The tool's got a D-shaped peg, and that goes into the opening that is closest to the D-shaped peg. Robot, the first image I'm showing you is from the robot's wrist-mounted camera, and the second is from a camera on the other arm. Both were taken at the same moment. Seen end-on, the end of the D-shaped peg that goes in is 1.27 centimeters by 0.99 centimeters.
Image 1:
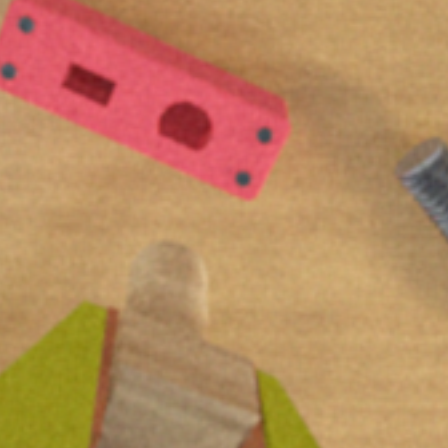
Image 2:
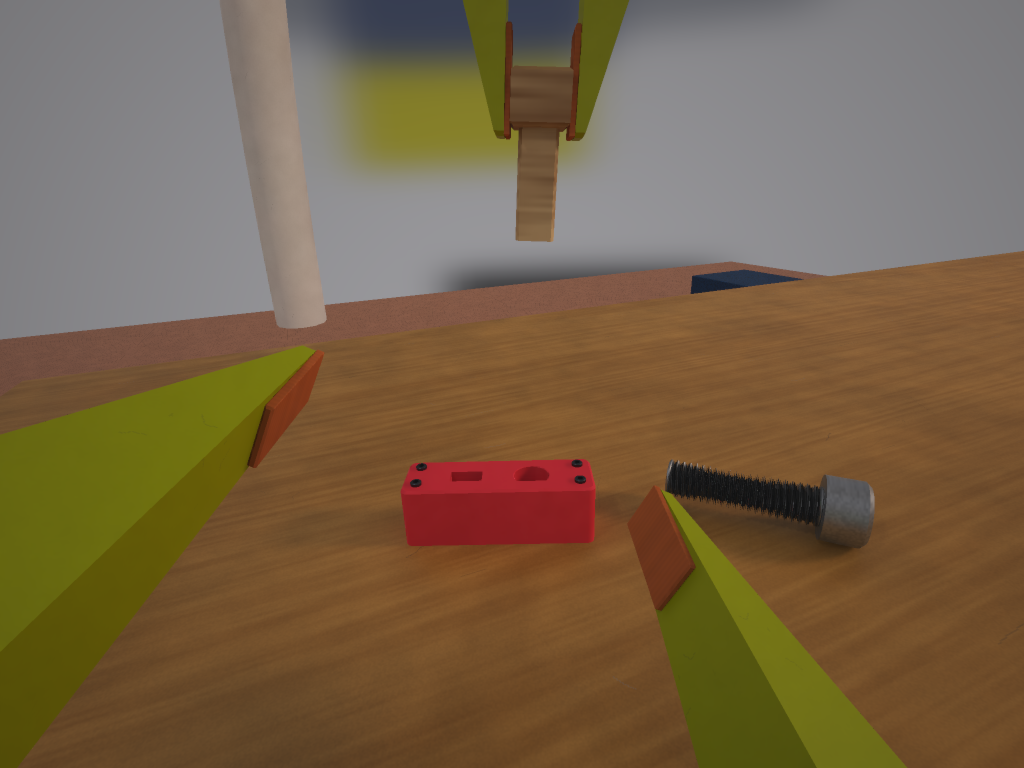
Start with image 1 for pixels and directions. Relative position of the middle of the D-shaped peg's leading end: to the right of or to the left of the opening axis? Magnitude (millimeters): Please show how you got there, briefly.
Tip at [167, 276], opening at [184, 128]
Gap along the axis ≈ 89.2 mm
Pushed straight in, it lands at [195, 133]
Its miss has a component of 11.6 px right
Scale that way ≈ 4.04 px/mm
Offset = 11.6 / 4.04 = 2.9 mm
Final answer: 2.9 mm right
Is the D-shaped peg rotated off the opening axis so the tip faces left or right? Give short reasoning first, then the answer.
Tip at [167, 276]
30 mm back along its center line: [162, 372]
If it were straight, that would be at [150, 366]
The difference has a component of 13.5 px right
At about 7.49 px/mm, that's 13.5 / 7.49 = 1.8 mm
Its tail end leans asin(1.8 / 30) = 3° that way, so its tip points left
Final answer: Left
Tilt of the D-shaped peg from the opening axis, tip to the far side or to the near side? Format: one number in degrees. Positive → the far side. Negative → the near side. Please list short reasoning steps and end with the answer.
If it were straight, the D-shaped peg would be seen about 24° from end-on
It's seen about 25° from end-on
Its tail end leans 25 - 24 = 1° to the far side, so its tip points to the near side
Final answer: -1
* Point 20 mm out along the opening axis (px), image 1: [179, 151]
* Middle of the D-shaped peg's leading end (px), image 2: [534, 240]
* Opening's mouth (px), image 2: [531, 474]
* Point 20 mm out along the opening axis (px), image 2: [530, 428]
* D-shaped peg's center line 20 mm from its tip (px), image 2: [537, 175]
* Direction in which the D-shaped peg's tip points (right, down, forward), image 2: [-0.03, 0.93, 0.36]
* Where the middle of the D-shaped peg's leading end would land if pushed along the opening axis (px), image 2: [538, 474]
